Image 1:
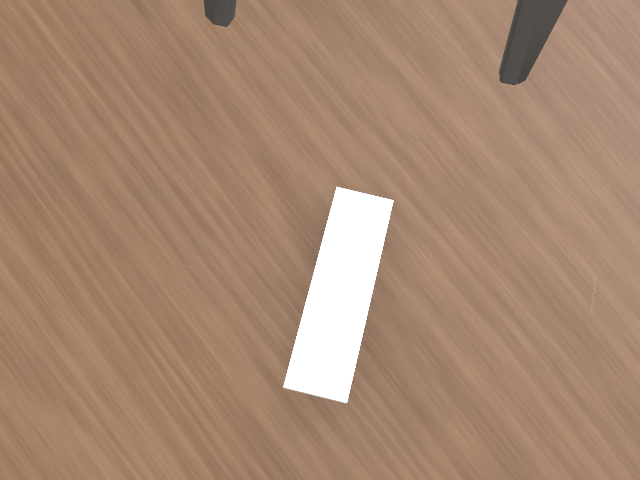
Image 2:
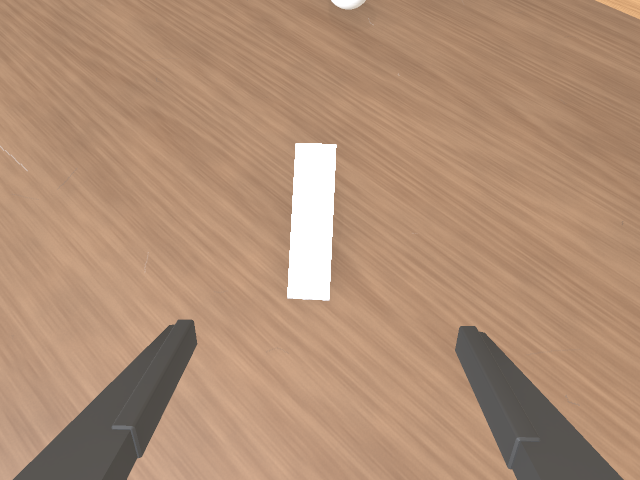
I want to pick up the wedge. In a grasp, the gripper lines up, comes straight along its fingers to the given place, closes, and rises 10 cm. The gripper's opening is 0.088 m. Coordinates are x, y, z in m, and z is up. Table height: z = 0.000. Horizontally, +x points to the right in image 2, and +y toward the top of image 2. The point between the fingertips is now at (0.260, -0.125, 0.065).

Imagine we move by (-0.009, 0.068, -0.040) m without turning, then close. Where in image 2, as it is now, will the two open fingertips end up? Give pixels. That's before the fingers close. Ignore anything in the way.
(221, 217) and (393, 220)

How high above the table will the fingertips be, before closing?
0.026 m

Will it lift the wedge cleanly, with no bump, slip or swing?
No
